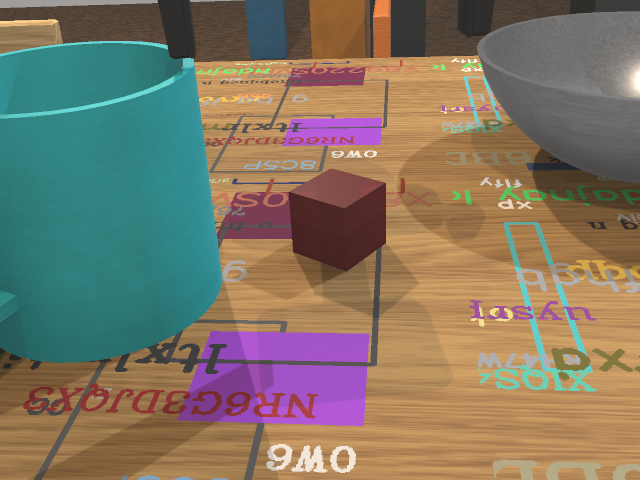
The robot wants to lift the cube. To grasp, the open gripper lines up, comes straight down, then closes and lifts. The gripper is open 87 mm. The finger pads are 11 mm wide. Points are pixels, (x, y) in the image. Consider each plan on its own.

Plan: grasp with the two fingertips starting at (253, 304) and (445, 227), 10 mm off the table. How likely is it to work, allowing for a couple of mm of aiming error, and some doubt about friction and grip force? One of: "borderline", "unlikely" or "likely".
unlikely

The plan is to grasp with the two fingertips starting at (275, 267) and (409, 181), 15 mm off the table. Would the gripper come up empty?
No.

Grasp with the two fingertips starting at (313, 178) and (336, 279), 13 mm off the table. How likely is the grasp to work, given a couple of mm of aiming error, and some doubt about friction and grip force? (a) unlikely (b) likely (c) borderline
c

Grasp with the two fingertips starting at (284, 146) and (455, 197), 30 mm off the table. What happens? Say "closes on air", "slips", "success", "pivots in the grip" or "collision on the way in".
closes on air

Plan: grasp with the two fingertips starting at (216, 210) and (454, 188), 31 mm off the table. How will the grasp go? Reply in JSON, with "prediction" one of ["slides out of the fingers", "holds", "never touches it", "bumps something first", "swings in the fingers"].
{"prediction": "bumps something first"}
